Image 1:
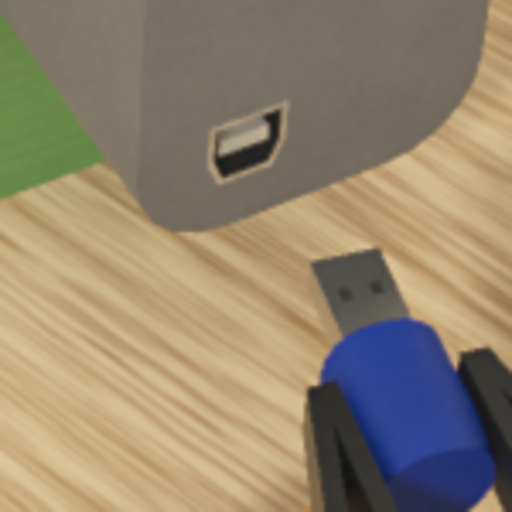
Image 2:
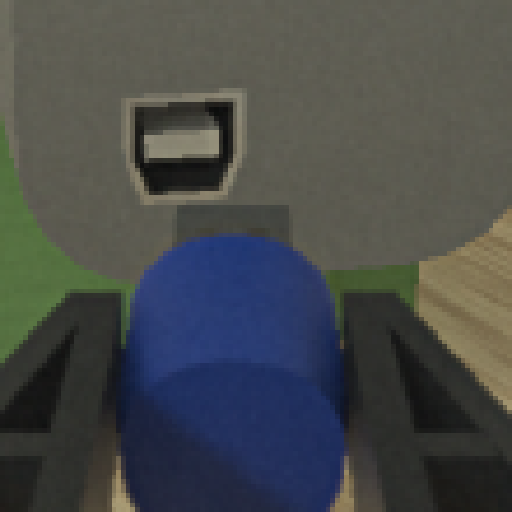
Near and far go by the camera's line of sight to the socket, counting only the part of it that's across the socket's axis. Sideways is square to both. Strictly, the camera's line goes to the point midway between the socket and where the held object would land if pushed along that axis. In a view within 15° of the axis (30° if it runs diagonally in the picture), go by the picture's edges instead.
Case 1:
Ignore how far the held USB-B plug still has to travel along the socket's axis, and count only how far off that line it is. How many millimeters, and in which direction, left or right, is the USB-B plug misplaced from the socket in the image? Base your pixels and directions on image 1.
0.6 mm, left
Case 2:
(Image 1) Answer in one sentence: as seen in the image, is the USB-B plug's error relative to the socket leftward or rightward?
Its error is leftward.
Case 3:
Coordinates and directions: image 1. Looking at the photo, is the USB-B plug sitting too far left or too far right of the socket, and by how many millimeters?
Too far left, 0.6 mm
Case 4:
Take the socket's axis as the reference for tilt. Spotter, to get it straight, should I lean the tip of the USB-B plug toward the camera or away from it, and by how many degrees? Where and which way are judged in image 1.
Toward the camera, 6°
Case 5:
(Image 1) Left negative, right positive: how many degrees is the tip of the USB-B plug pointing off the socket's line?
11°
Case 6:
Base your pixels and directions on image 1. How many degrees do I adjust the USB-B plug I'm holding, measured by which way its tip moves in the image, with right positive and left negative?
-11°
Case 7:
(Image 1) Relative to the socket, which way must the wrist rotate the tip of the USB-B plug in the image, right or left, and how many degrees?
Left, 11 degrees
